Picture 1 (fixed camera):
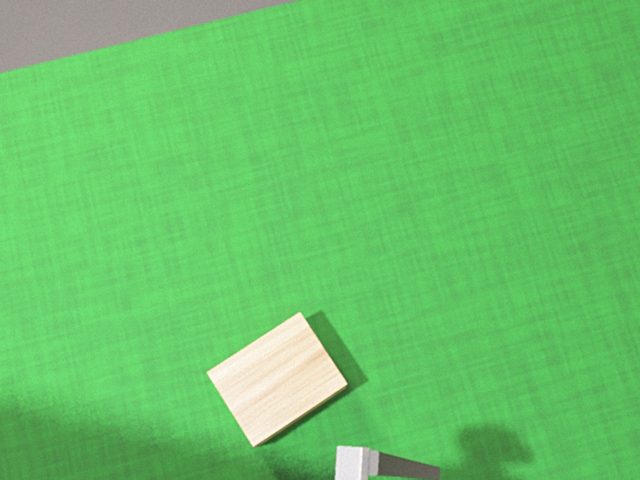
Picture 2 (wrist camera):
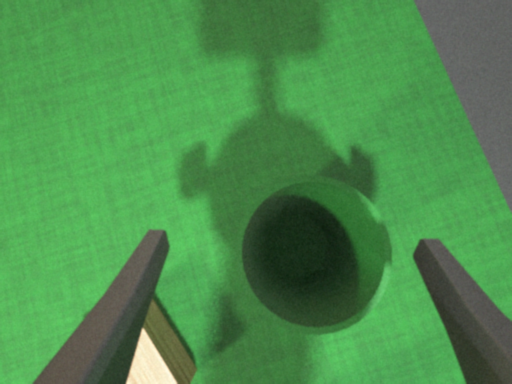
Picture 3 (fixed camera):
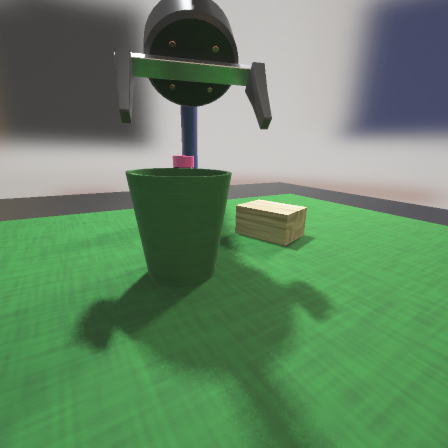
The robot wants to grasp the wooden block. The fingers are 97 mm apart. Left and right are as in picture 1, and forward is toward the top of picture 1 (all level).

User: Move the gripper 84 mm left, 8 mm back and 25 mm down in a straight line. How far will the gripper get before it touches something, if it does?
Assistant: All the way
